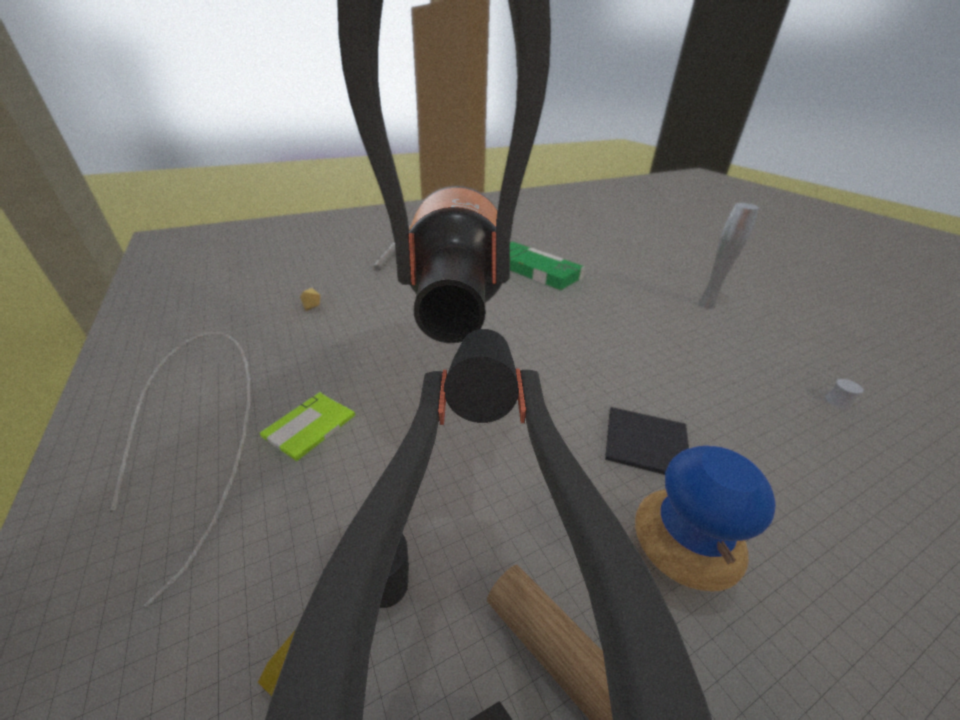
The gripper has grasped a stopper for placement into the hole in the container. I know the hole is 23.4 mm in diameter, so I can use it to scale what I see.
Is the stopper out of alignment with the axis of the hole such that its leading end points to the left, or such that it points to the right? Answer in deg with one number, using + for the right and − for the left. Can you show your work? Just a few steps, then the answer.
Leading end at (484, 352)
30 mm back along its center line: (481, 388)
If it were straight, that would be at (486, 402)
The difference has a component of 5.6 px to the left
At about 3.0 px/mm, that's 5.6 / 3.0 = 1.9 mm
Its tail end leans asin(1.9 / 30) = 4° that way, so its leading end points to the right
So: 4
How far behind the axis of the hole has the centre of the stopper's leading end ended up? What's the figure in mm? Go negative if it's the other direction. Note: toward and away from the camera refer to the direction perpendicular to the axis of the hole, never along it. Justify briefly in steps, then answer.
Leading end at (484, 352), hole at (449, 313)
Gap along the axis ≈ 3.9 mm
Pushed straight in, it lands at (484, 347)
Its miss has a component of 32.7 px away from the viewer
Scale that way ≈ 2.18 px/mm
Offset = 32.7 / 2.18 = 15.0 mm
So: 15.0
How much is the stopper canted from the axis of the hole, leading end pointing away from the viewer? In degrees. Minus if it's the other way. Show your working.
If it were straight, the stopper would be seen about 34° from end-on
It's seen about 23° from end-on
Its tail end leans 34 - 23 = 11° toward the viewer, so its leading end points away from the viewer
So: 11
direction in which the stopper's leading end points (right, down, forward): [0.05, -0.41, 0.91]
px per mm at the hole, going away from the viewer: 2.3
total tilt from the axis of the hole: 12°
